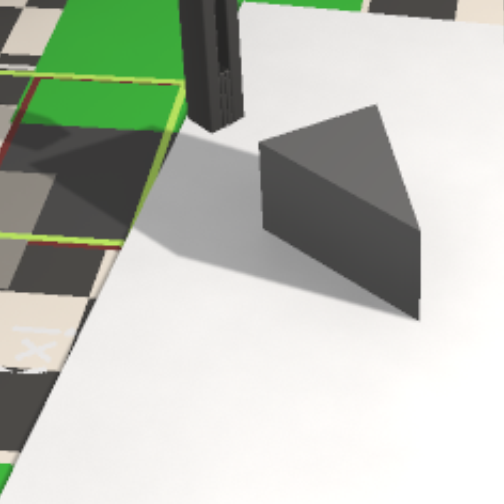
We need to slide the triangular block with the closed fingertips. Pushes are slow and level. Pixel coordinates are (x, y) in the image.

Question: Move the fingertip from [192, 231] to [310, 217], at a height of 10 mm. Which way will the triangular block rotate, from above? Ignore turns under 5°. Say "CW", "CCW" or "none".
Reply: CW
